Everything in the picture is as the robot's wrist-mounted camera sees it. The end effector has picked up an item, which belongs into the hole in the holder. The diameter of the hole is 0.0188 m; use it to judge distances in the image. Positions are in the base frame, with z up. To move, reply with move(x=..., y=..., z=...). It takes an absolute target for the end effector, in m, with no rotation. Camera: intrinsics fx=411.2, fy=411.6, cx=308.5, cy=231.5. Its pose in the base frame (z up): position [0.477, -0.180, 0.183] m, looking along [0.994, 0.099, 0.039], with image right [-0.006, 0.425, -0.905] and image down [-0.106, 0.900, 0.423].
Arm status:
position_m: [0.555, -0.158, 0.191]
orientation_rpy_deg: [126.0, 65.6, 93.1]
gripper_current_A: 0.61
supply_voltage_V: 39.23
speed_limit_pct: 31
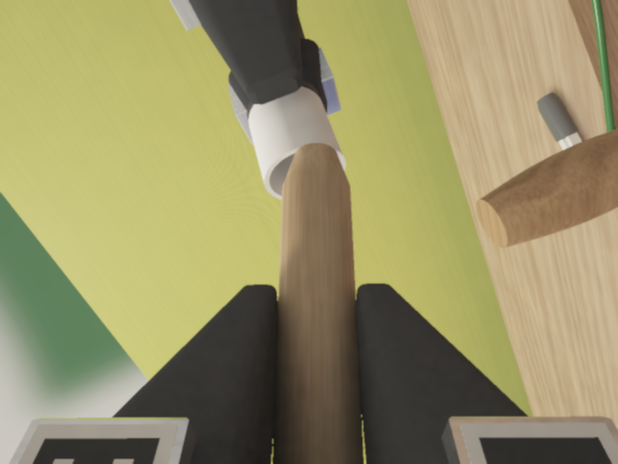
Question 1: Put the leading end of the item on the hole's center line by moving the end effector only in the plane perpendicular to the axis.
move(x=0.563, y=-0.153, z=0.195)
